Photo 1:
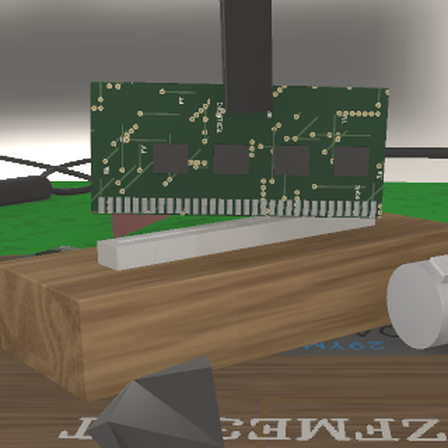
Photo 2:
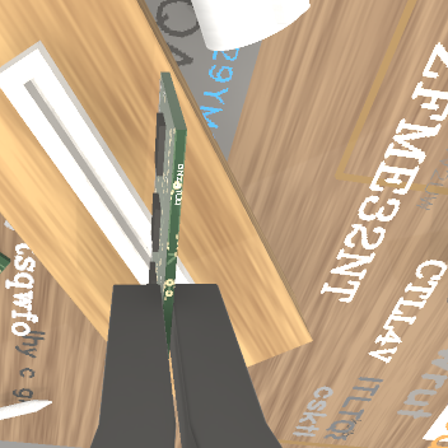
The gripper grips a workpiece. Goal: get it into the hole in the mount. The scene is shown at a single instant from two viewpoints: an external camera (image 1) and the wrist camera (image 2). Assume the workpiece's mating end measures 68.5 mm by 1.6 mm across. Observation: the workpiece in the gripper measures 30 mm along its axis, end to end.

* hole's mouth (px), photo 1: (246, 222)
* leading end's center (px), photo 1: (236, 215)
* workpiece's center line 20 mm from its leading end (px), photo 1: (239, 130)
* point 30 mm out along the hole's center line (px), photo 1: (242, 96)
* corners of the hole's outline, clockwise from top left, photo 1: (121, 240), (347, 205), (352, 205), (126, 242)
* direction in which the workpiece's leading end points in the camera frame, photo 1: [-0.02, 0.97, 0.22]
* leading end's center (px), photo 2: (155, 245)
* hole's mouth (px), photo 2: (126, 228)
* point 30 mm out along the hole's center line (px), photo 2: (131, 321)
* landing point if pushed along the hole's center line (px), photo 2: (154, 238)
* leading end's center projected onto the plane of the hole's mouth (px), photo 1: (237, 226)
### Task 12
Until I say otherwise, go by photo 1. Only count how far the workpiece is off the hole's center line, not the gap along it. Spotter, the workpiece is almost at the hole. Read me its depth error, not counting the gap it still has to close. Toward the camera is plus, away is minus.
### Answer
+6.0 mm
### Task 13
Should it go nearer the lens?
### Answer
No
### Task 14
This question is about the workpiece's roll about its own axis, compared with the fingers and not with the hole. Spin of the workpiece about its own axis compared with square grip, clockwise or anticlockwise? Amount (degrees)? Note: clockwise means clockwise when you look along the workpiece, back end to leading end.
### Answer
0°
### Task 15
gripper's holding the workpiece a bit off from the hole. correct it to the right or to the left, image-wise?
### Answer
to the right
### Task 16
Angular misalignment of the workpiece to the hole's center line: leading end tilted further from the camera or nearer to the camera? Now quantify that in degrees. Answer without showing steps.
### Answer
nearer, 1°
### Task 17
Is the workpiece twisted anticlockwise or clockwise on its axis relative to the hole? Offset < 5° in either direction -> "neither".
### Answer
clockwise
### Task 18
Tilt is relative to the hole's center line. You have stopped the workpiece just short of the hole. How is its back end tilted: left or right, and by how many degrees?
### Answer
Right, 3°
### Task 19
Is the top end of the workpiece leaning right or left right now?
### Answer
Right
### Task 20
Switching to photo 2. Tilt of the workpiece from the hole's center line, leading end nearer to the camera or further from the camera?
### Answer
further
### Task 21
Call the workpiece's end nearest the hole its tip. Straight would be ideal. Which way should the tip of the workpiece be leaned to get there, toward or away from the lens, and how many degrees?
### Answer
Toward the lens, 3°
